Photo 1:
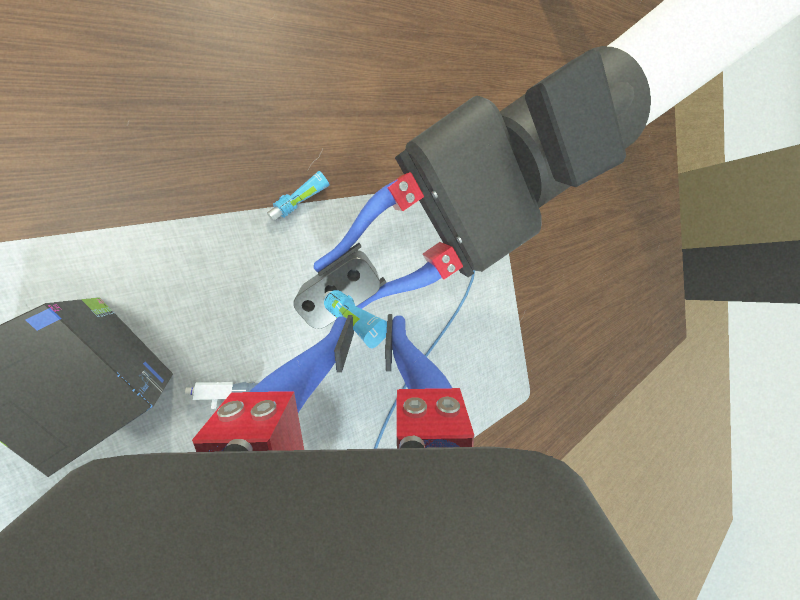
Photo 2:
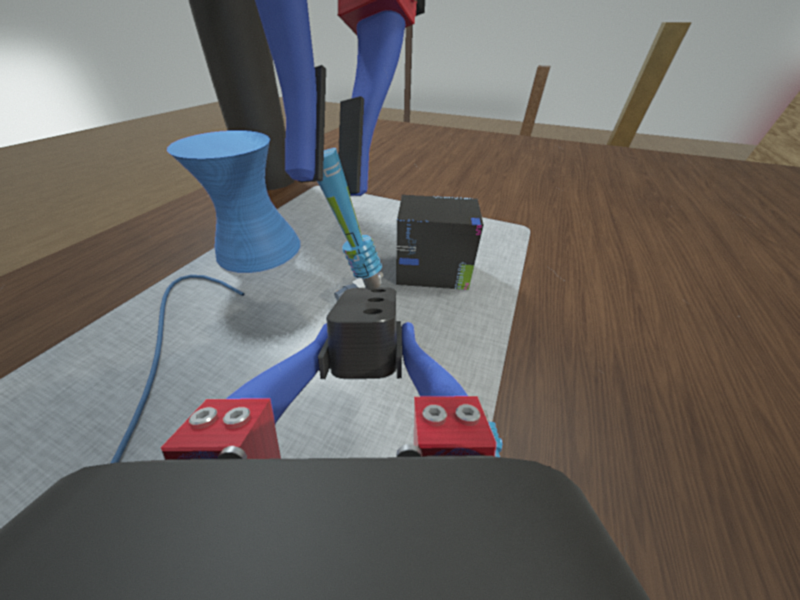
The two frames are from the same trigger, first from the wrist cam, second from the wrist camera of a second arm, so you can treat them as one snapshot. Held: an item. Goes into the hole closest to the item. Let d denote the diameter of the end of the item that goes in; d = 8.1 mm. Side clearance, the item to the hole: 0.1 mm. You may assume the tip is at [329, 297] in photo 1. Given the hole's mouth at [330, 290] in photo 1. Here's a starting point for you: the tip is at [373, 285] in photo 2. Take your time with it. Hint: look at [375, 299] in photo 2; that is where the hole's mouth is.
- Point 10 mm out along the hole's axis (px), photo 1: [329, 296]
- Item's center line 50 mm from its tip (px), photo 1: [368, 327]
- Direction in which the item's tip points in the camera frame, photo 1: [-0.57, -0.31, 0.76]
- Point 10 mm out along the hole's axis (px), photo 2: [375, 279]
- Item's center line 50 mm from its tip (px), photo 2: [331, 179]
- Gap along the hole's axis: 6.9 mm
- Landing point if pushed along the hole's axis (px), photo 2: [373, 298]
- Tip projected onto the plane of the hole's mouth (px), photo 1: [330, 293]
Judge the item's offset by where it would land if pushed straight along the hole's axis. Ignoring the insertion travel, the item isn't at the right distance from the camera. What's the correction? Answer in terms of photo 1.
Bring it closer to the camera.
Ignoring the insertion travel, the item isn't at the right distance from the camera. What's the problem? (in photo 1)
It's too far from the camera.
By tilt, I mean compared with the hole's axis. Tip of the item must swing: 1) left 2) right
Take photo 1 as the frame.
2
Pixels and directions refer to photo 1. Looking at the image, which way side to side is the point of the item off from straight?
Left
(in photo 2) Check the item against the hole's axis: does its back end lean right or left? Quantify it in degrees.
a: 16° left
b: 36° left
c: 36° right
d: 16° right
a
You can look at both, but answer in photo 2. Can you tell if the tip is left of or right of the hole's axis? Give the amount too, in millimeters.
Left, 1.0 mm
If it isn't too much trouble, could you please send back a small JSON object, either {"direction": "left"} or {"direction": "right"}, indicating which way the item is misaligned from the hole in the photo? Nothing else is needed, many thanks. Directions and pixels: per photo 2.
{"direction": "left"}
